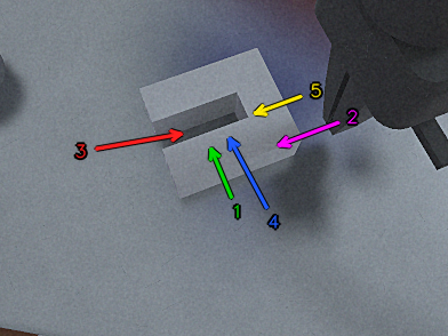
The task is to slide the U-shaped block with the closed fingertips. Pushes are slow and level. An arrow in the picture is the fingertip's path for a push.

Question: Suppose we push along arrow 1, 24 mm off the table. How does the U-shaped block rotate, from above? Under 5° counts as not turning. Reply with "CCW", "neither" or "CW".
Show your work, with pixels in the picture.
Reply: The push goes from [231, 197] to [211, 149].
In the picture, it goes mostly up.
The center of mass is at [222, 121]. Projected to the push's height, it's at [223, 117].
The push's line passes left of the center of mass.
Pushing up, left of the center of mass, turns it clockwise.
Answer: CW
